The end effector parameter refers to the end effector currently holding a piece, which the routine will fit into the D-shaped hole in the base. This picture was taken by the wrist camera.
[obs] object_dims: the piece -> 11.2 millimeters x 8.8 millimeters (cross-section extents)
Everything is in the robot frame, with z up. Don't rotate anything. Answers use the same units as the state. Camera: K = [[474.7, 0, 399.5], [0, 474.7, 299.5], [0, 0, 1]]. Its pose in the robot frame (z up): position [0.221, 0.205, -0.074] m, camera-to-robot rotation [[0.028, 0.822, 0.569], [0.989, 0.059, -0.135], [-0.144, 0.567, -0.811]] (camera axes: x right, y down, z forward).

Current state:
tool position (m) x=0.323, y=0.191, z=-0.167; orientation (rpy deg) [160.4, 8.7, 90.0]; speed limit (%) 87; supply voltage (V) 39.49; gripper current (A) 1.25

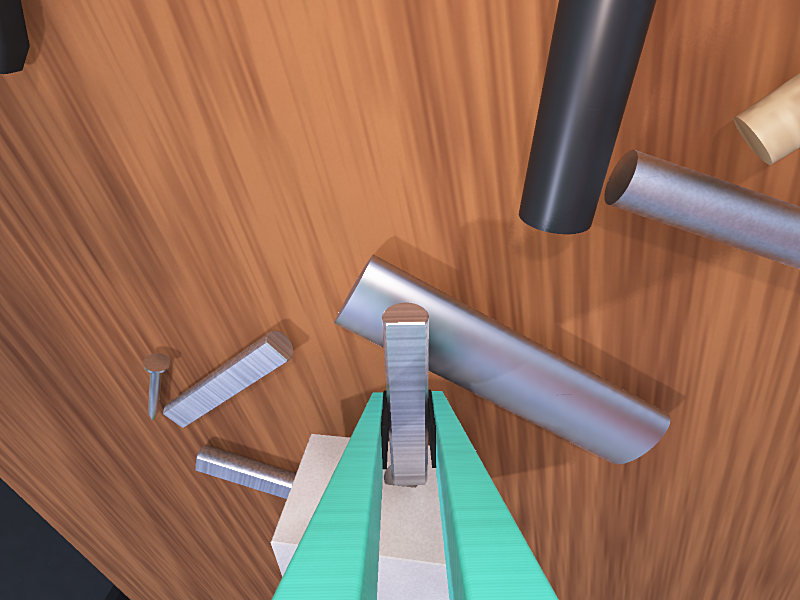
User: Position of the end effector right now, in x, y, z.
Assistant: x=0.323, y=0.191, z=-0.167
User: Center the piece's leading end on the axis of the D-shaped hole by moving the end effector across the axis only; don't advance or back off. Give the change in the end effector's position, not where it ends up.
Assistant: x=0.000, y=-0.003, z=-0.002
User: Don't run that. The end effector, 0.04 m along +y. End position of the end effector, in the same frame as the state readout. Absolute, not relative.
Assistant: x=0.323, y=0.231, z=-0.167
